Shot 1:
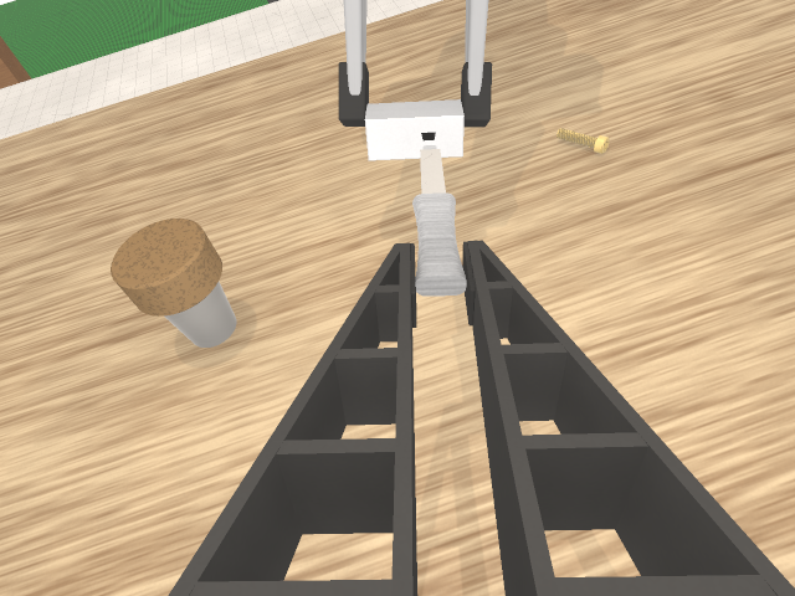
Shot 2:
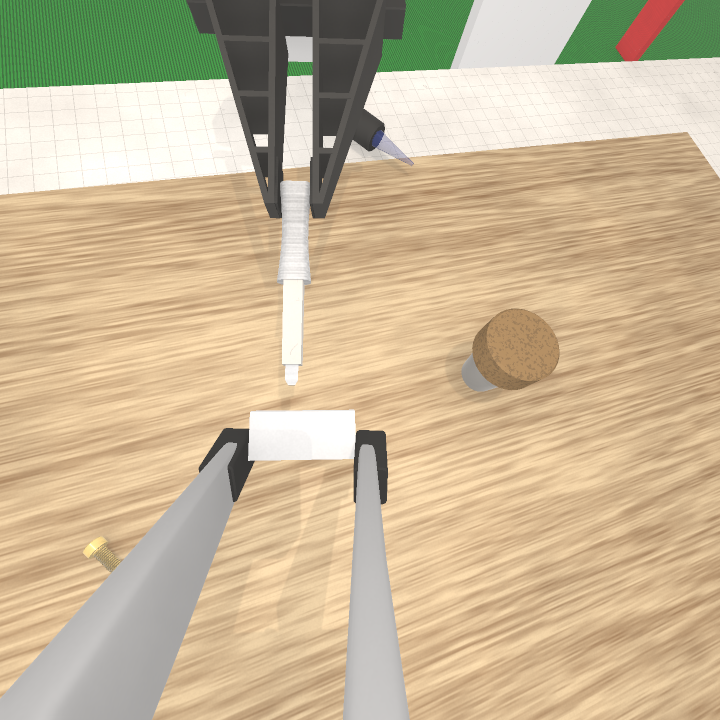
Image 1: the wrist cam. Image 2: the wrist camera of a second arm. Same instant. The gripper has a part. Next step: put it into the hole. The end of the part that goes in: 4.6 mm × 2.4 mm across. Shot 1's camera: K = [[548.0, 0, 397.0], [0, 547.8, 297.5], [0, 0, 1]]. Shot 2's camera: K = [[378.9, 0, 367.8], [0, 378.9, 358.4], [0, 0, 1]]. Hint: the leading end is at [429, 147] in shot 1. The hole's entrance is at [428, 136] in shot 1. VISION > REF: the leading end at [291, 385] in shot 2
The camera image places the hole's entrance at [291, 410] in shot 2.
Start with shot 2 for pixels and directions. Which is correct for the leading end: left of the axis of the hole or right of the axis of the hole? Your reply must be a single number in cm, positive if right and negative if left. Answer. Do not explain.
0.0
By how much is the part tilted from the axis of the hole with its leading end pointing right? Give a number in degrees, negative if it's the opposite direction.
0
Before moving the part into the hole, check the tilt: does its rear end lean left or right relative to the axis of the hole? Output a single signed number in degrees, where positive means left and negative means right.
0
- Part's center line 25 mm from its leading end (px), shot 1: [432, 181]
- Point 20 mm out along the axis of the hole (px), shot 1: [430, 161]
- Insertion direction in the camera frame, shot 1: [0.01, -0.63, 0.77]
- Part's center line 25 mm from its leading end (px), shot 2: [293, 316]
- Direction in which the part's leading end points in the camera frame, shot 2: [0.01, 0.99, -0.16]
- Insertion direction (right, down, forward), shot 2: [0.01, 0.99, -0.16]
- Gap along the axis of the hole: 0.9 cm
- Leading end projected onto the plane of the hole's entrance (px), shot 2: [291, 410]
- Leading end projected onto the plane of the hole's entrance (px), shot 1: [428, 136]
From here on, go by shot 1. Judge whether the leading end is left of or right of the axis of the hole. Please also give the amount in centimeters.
0.0 cm
